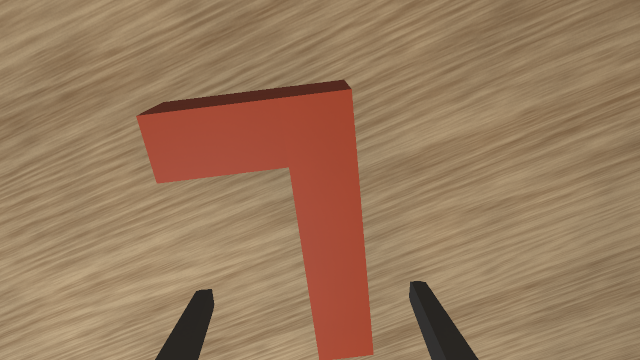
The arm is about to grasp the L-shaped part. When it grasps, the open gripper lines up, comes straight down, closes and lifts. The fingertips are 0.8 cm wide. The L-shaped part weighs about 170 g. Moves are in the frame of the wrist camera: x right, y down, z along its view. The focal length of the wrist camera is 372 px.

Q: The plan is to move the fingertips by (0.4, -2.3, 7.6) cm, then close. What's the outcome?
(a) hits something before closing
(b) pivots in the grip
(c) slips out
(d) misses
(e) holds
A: e

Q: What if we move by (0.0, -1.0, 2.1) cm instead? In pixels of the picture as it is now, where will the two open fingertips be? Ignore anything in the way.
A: (229, 253) and (396, 247)
